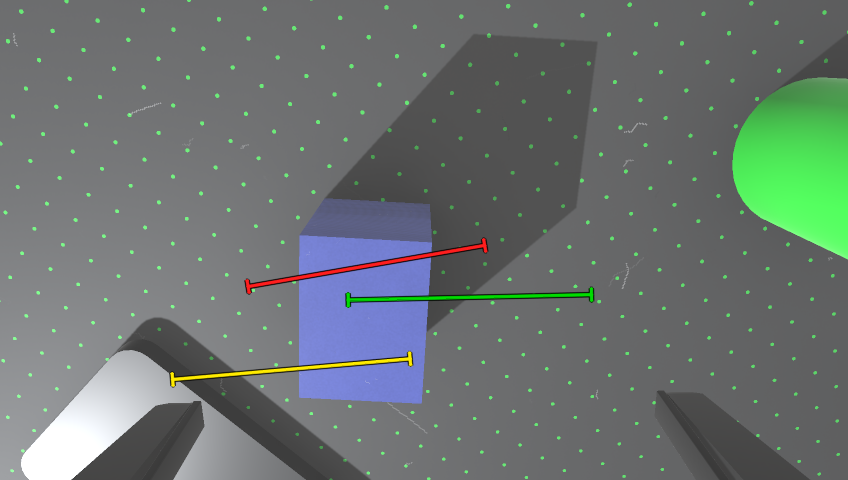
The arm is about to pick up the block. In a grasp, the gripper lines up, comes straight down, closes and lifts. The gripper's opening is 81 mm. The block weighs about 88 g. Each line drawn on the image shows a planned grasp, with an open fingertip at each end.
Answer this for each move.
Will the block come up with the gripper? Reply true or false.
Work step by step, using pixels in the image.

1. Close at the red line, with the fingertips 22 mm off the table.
Open fingertips: (248, 286) and (484, 245)
Way in: clear.
The fingers overlap it by 27 mm from their tips.
Width at the pads: 39 mm
Once gripped, the pads press on it about 10° from head-on.
Weight: about 88 g
Center of mass: (369, 293), 9 mm horizontally from the middle of where it's gripped
The pads can hold that.
Answer: true
